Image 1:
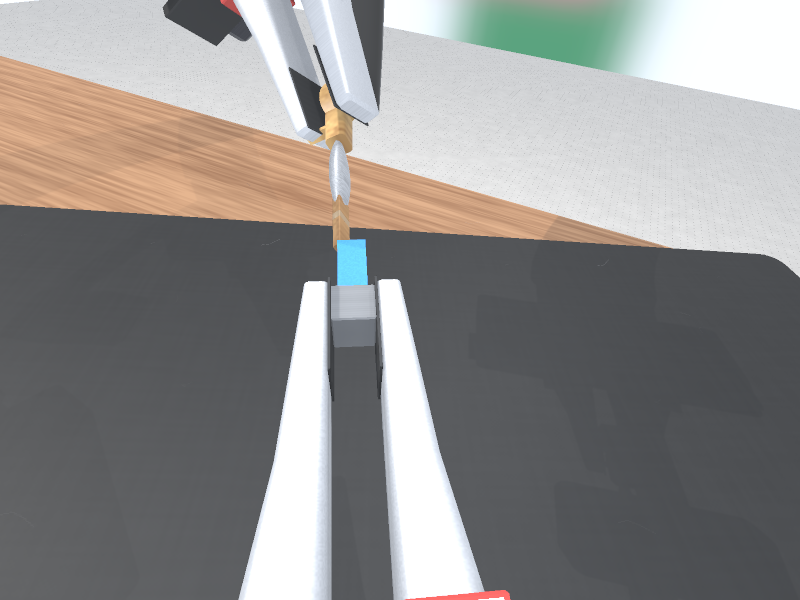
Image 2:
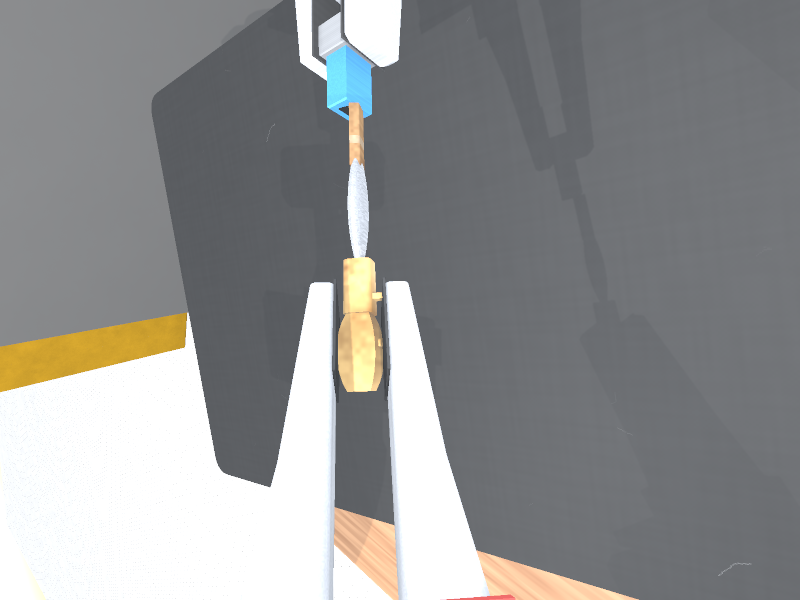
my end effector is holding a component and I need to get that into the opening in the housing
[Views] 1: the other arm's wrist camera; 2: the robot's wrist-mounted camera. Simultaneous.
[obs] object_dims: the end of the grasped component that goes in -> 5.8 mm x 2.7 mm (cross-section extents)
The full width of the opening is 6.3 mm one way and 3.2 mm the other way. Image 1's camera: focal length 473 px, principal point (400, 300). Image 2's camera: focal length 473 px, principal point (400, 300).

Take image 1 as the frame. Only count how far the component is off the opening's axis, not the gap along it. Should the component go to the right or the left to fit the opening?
It should go to the right.
